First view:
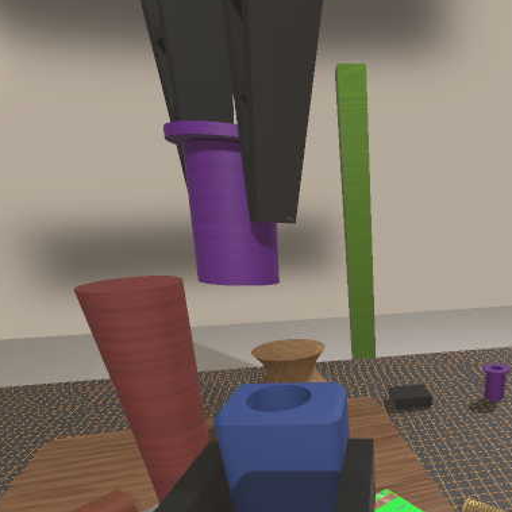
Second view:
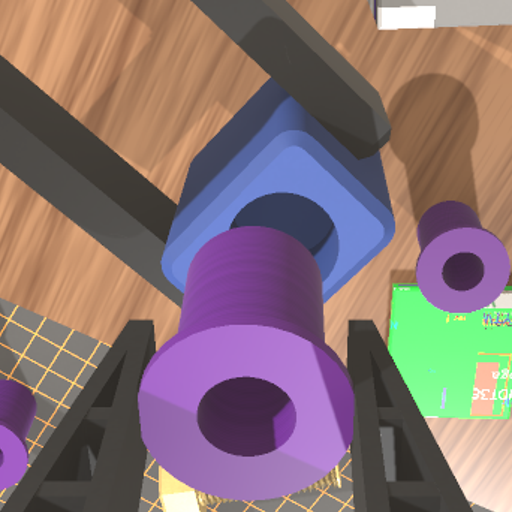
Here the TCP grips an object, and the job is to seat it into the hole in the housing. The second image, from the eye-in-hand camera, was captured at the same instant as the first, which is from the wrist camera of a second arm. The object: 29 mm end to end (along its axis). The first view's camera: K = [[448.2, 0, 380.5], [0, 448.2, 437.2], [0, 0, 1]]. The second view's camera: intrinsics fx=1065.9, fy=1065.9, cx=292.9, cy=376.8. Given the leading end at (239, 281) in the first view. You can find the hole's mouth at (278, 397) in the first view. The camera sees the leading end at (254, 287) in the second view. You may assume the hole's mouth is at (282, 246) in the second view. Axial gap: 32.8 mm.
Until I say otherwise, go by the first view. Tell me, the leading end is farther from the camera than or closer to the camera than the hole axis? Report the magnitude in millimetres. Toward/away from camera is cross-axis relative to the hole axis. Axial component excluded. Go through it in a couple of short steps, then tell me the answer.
The first view: leading end at (239, 281), hole at (278, 397)
The second view: leading end at (254, 287), hole at (282, 246)
Let g be the gap along the axis, d the offset away from the first view's camera, and s the offset to the right in the first view
s ≈ -5.0 mm
In the first view it looks 27.7 mm out along the axis: 0.92 g + 0.39 d + 0.01 s = 27.7
In the second view it looks -3.5 mm across the axis (right is positive): 0.91 d - 0.42 s = -3.5
Solving: g = 32.8 mm, d = -6.2 mm
Answer: Closer, 6.2 mm
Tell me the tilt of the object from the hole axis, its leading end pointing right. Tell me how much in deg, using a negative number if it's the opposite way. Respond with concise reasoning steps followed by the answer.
Leading end at (239, 281)
20 mm back along its center line: (231, 182)
If it were straight, that would be at (222, 181)
The difference has a component of 9.2 px right
At about 4.92 px/mm, that's 9.2 / 4.92 = 1.9 mm
Its tail end leans asin(1.9 / 20) = 5° that way, so its leading end points left
Answer: -5
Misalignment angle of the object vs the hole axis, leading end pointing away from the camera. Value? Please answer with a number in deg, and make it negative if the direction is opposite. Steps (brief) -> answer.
If it were straight, the object would be seen about 81° from end-on
It's seen about 84° from end-on
Its tail end leans 84 - 81 = 3° farther from the camera, so its leading end points closer to the camera
Answer: -3
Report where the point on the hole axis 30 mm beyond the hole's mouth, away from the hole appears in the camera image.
(262, 287)
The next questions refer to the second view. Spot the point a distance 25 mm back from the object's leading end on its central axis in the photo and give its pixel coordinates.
(247, 398)
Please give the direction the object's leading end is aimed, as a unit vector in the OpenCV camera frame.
[0.00, -0.57, 0.82]
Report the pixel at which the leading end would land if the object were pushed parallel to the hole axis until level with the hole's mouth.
(262, 203)
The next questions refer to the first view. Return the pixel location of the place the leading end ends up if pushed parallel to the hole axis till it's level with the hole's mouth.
(261, 409)
